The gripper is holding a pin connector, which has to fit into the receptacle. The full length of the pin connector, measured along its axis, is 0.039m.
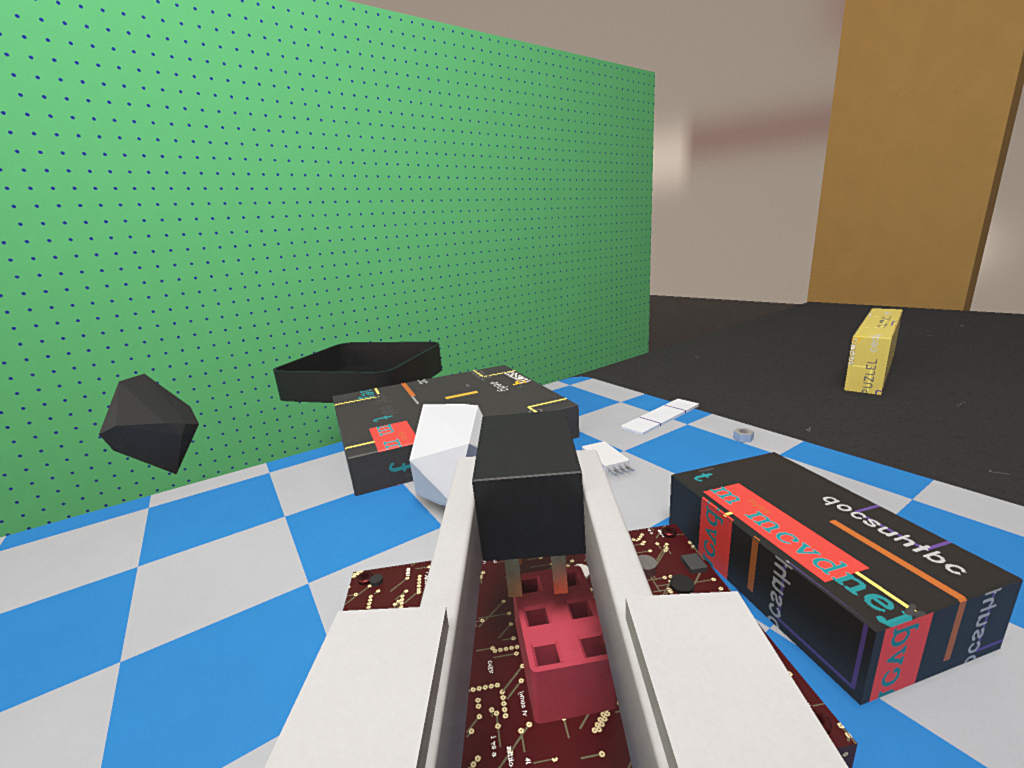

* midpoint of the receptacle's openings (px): (558, 611)
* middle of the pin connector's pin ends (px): (535, 559)
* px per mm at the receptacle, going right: 3.7
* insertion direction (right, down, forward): [0.07, 0.95, 0.31]
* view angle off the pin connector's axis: 50°
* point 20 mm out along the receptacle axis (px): (556, 549)
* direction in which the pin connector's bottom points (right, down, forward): [0.09, 0.94, 0.33]
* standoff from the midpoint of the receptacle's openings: 8.0 mm
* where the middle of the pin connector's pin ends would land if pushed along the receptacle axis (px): (537, 581)
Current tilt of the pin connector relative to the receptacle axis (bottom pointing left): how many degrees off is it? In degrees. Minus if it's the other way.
-1
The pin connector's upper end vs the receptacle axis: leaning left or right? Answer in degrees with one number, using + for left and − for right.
1
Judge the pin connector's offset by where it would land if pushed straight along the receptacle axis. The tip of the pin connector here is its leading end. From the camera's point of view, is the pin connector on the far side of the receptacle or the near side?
The far side
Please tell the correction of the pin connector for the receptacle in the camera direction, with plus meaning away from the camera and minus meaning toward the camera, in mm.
-11.6 mm
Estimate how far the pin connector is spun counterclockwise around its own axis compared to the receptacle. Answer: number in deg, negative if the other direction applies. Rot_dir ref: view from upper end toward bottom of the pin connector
-9
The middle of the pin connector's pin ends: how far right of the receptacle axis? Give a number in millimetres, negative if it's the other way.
-5.7
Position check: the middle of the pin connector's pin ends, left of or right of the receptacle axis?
left
